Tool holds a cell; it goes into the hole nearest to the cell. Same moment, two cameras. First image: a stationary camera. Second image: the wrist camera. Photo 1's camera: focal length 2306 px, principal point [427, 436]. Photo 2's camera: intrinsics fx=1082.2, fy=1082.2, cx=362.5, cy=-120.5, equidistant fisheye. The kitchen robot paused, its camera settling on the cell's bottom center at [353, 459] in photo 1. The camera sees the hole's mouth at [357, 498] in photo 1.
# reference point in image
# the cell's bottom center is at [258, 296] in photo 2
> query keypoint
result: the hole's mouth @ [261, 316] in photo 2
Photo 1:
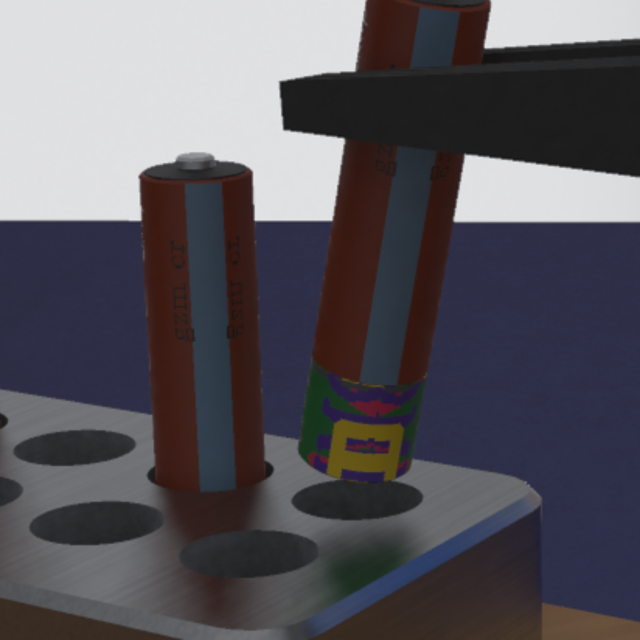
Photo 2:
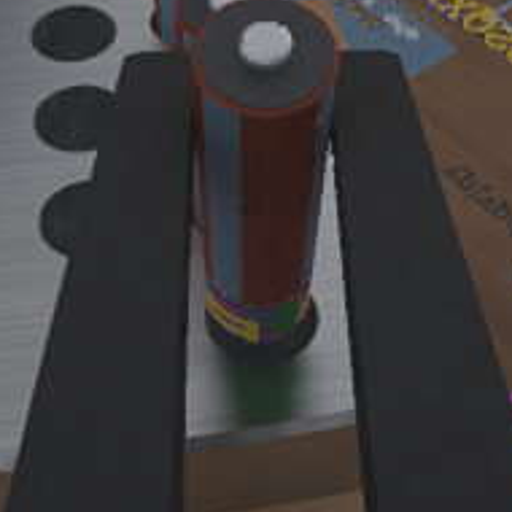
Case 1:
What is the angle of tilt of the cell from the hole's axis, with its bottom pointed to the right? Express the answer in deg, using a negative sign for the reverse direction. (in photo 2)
-1
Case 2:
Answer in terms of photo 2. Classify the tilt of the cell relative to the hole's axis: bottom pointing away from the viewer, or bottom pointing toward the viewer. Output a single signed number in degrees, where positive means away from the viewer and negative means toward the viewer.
13
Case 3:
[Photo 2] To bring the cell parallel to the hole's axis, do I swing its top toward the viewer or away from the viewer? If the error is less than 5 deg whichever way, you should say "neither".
away
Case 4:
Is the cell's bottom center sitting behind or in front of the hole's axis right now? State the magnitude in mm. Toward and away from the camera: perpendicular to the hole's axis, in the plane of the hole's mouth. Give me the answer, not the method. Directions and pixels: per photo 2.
0.0 mm
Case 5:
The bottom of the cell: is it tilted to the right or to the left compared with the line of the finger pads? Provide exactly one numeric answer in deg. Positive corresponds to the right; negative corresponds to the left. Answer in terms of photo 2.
-1
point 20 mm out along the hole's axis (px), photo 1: [351, 286]
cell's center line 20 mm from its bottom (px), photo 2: [260, 209]
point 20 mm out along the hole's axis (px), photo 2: [259, 196]
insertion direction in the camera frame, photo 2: [-0.05, 0.84, 0.53]
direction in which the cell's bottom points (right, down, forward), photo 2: [-0.09, 0.70, 0.70]
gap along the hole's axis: 3.9 mm
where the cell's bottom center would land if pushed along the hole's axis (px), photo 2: [258, 317]
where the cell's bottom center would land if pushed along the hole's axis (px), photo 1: [355, 499]
